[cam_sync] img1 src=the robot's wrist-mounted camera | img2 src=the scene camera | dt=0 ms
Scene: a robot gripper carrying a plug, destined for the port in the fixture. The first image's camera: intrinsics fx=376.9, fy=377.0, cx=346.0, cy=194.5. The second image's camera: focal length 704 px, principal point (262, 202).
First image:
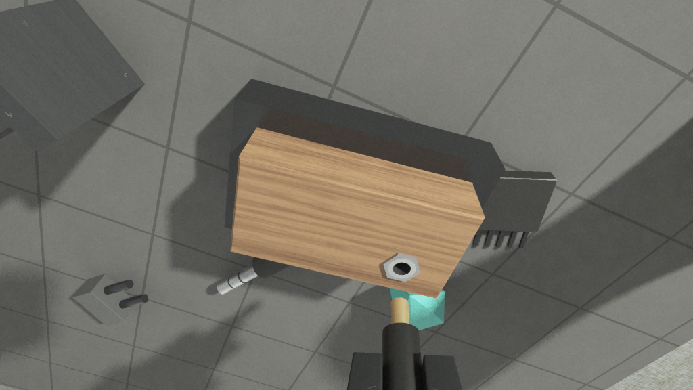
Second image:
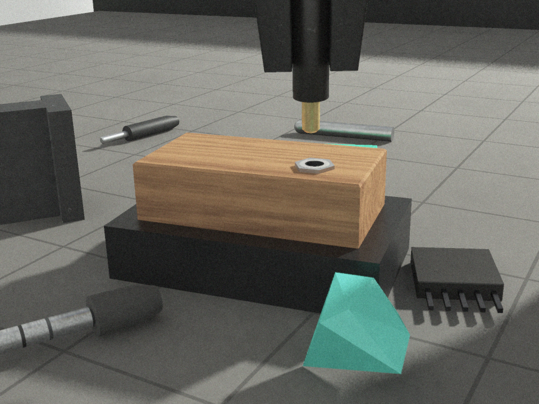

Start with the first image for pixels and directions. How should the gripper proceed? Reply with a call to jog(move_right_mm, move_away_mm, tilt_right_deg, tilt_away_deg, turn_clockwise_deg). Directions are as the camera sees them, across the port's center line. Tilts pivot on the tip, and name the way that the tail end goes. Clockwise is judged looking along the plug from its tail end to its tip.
jog(1.4, -2.5, 1, -6, 0)
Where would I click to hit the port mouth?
(401, 268)
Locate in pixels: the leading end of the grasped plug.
(399, 300)
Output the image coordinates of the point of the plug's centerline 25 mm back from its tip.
(402, 380)
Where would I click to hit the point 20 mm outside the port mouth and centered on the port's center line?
(404, 317)
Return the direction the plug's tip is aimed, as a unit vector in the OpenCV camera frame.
[0.07, -0.65, 0.75]
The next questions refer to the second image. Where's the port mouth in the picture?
(314, 163)
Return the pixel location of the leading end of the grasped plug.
(310, 130)
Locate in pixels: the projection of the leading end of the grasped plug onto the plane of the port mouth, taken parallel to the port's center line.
(310, 166)
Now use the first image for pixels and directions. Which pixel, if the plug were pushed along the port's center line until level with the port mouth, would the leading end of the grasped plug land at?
(398, 274)
